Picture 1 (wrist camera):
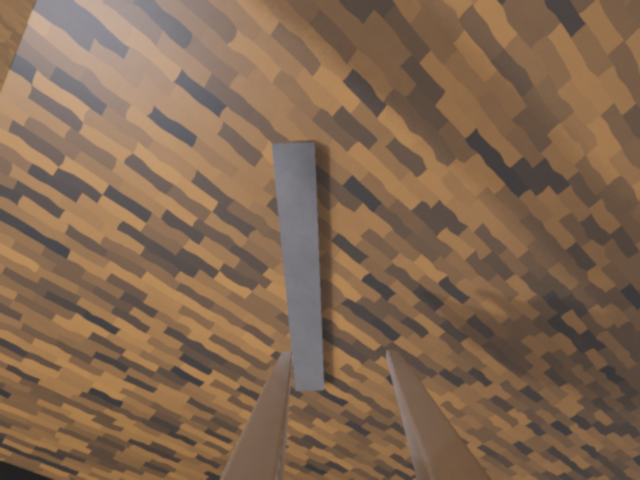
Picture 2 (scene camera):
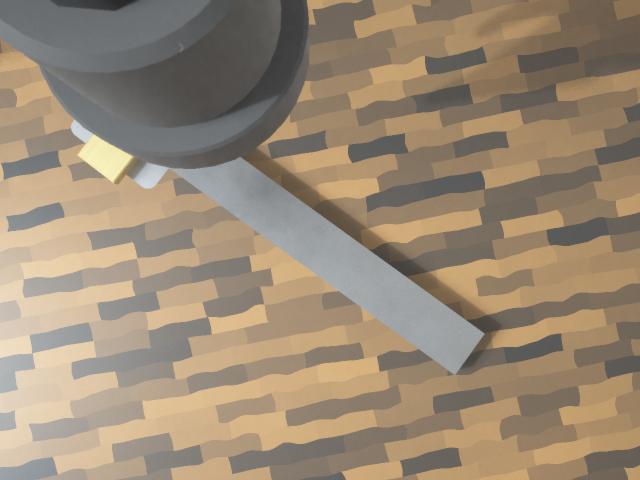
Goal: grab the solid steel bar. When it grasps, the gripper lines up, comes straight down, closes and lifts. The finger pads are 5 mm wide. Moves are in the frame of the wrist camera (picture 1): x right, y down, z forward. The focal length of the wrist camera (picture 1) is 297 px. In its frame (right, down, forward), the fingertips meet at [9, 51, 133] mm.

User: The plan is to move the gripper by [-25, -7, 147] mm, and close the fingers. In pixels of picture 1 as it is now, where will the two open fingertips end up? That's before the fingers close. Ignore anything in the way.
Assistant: [280, 287] and [325, 287]

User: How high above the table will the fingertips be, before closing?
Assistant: 8 mm

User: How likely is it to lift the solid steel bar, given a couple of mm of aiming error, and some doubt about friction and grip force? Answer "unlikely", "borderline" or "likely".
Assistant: likely

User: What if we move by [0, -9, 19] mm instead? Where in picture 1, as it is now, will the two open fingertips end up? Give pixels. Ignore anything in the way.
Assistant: [296, 324] and [378, 322]

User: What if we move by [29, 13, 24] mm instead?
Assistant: [351, 361] and [430, 360]
